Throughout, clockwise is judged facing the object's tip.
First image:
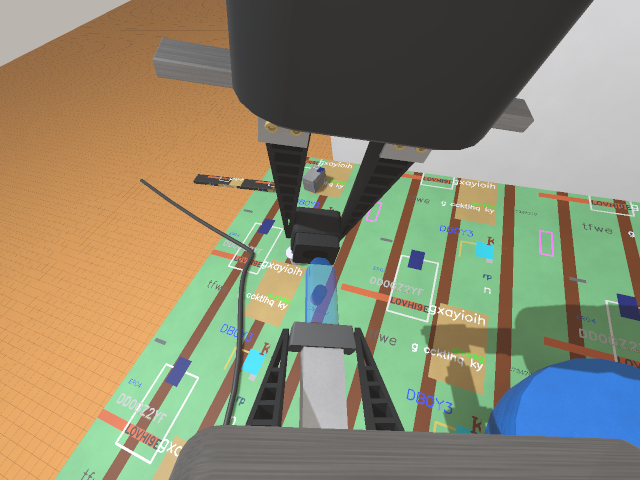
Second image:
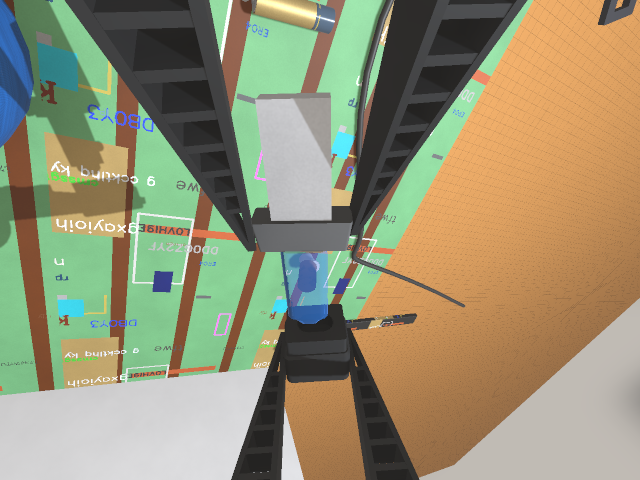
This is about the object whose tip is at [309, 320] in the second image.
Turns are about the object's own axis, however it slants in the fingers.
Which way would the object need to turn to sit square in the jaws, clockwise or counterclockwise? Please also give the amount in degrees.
14° clockwise

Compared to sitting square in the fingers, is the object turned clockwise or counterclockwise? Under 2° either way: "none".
Counterclockwise
